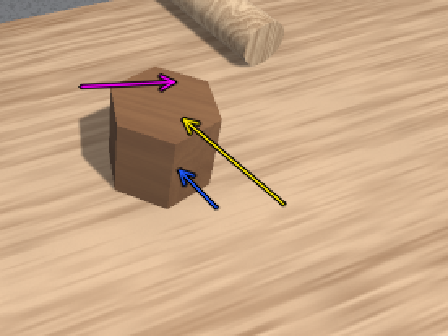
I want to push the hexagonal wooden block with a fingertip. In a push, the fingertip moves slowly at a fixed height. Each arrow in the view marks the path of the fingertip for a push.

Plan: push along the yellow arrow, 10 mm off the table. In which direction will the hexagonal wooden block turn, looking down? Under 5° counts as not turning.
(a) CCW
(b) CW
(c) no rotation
a
